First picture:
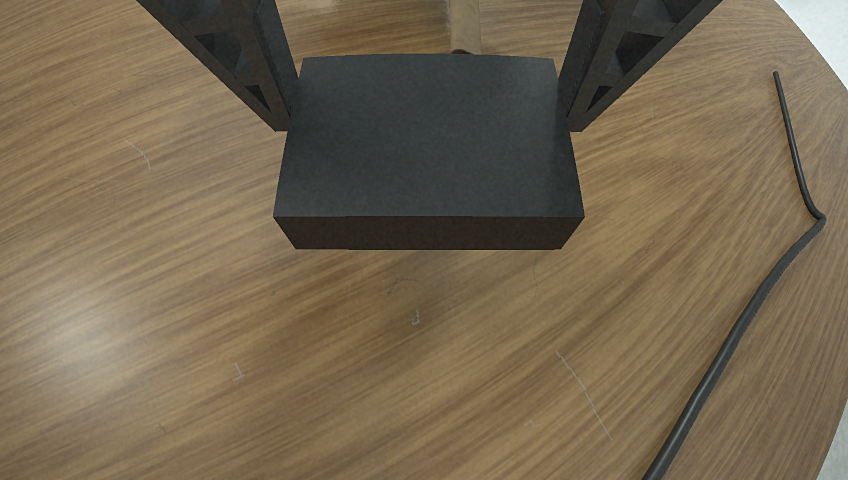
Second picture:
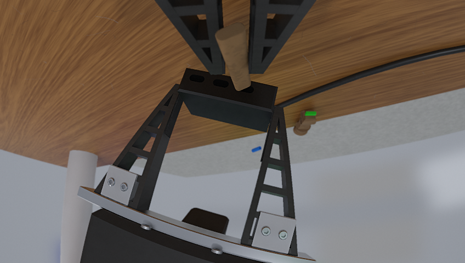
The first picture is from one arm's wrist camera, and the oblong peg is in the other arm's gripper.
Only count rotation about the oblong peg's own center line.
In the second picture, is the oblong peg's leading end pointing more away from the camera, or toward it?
Away

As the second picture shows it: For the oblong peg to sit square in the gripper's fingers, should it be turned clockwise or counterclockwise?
Clockwise

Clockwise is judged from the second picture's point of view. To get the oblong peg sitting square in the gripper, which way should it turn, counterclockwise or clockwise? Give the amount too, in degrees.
22.8 deg clockwise
